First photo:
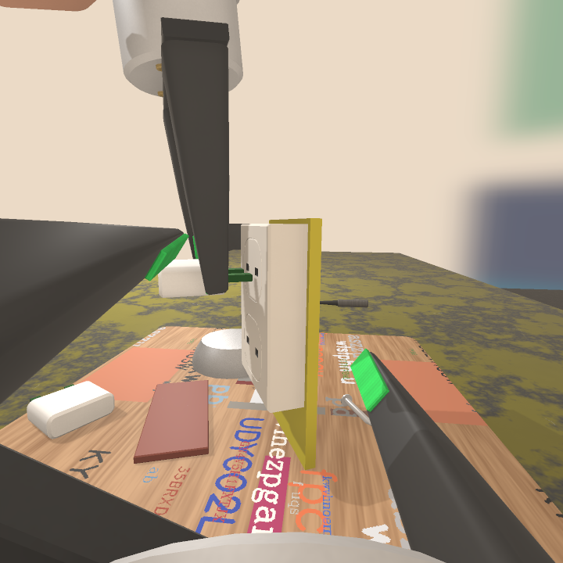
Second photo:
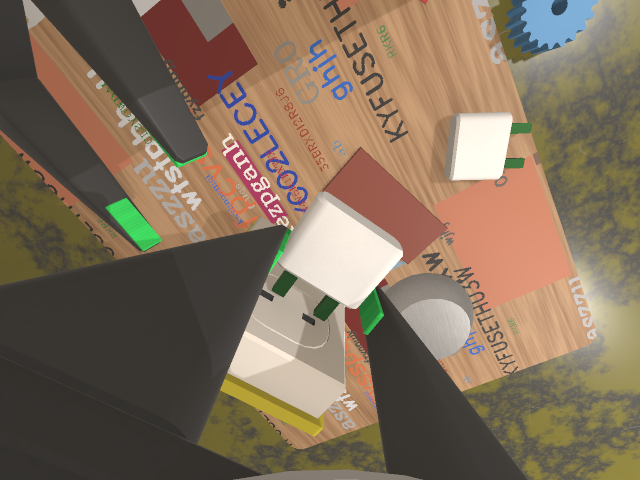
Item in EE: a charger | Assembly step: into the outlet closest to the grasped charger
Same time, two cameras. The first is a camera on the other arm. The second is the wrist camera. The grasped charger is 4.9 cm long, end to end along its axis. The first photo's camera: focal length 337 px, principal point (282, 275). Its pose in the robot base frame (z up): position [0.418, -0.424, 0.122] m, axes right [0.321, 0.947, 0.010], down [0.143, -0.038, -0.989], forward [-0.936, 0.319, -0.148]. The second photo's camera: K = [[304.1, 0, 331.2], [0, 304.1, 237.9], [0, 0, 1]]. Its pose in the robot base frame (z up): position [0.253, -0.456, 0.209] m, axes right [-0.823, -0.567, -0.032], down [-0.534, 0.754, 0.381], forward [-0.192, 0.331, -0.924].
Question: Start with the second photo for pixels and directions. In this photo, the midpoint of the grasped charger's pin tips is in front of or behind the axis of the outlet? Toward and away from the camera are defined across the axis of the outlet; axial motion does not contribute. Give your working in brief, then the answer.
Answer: The second photo: tip at (298, 304), outlet at (287, 307)
The first photo: tip at (247, 274), outlet at (251, 269)
Let g be the gap along the axis, d the offset away from the second photo's camera, and s the offset to the right in the second photo
s ≈ 2.9 mm
In the second photo it looks 3.9 mm out along the axis: 0.83 g + 0.56 d - 0.01 s = 3.9
In the first photo it looks 2.8 mm across the axis (down is positive): 0.93 d - 0.37 s = 2.8
Solving: g = 1.9 mm, d = 4.2 mm
Answer: behind

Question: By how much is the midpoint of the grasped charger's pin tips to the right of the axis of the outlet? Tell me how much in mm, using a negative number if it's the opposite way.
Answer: 2.9

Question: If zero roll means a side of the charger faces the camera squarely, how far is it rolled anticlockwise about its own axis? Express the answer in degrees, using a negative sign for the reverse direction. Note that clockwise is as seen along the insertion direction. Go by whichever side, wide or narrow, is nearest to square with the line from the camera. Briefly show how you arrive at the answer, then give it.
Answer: Across its tip, its midline runs from (271, 288) to (324, 319)
Square to the camera, that would run from (274, 285) to (322, 323)
So it's rolled about 14° anticlockwise
Answer: 14

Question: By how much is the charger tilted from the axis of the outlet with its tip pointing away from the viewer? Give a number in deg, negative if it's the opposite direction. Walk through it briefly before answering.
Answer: If it were straight, the charger would be seen about 57° from end-on
It's seen about 57° from end-on
Its tail end leans 57 - 57 = 0°
Answer: 0

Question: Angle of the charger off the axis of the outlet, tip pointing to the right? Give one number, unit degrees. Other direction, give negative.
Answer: 0

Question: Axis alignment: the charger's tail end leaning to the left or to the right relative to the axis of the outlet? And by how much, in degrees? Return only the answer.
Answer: 0°

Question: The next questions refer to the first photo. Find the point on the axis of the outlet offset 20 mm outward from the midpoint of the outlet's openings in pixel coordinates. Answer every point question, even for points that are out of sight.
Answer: (217, 270)

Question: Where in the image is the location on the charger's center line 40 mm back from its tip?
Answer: (176, 276)

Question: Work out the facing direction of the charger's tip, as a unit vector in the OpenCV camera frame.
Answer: [0.95, -0.04, 0.32]

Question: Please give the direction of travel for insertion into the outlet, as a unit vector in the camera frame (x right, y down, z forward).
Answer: [0.95, -0.04, 0.32]

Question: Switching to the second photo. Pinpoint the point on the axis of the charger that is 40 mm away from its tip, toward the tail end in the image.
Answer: (350, 238)

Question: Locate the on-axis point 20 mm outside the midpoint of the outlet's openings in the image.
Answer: (312, 275)

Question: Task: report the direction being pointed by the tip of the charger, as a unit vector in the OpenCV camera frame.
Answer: [-0.57, 0.75, 0.33]

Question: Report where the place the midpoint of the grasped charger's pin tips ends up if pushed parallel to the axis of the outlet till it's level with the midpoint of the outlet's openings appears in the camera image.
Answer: (296, 307)

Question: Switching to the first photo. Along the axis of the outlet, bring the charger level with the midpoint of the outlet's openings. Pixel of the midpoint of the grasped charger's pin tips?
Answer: (250, 274)

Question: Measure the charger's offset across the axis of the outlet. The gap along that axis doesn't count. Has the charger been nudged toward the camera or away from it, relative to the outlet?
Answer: Away from it
